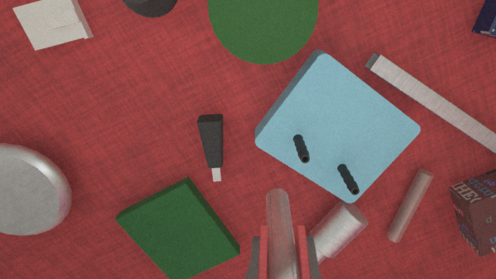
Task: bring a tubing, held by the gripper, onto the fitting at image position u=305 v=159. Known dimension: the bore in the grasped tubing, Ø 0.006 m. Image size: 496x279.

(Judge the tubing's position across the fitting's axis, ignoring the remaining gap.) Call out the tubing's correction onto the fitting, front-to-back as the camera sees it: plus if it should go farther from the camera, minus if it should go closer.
-3.7 mm
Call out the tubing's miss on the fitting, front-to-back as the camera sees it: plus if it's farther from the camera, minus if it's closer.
+3.7 mm
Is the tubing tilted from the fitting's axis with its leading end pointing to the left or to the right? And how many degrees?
2° right
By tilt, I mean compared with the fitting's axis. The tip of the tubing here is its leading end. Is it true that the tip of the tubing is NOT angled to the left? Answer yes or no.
yes
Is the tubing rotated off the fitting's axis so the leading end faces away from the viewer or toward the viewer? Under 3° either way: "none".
none
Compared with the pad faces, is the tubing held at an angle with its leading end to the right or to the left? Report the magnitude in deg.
2° left
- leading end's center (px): (277, 197)
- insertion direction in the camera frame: [-0.07, -0.36, 0.93]
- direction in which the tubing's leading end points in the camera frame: [-0.04, -0.35, 0.93]
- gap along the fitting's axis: 19.8 mm
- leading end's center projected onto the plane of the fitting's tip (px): (273, 173)
